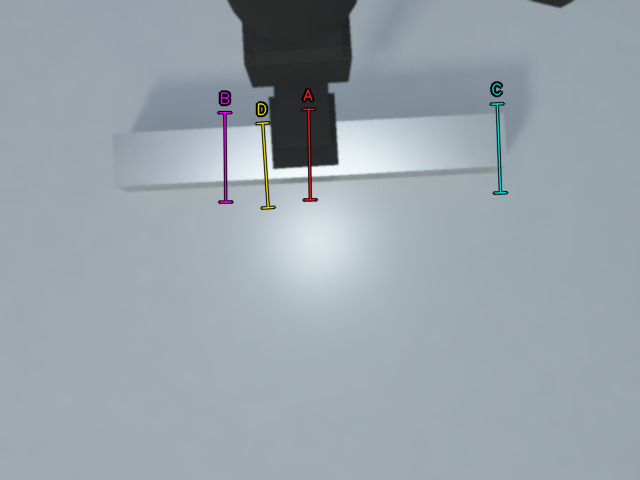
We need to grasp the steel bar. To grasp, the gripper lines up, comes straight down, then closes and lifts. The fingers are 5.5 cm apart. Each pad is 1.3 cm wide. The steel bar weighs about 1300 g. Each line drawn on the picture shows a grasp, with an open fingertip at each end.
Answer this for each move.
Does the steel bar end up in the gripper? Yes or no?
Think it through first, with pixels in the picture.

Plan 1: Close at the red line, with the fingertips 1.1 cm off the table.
Open fingertips: (308, 109) and (310, 199)
Way in: clear.
The fingers overlap it by 1.2 cm from their tips.
Width at the pads: 3.1 cm
Once gripped, the pads press on it head-on.
Weight: about 1300 g
Center of mass: (310, 153), 0.1 cm horizontally from the middle of where it's gripped
The pads can hold that.
Answer: Yes
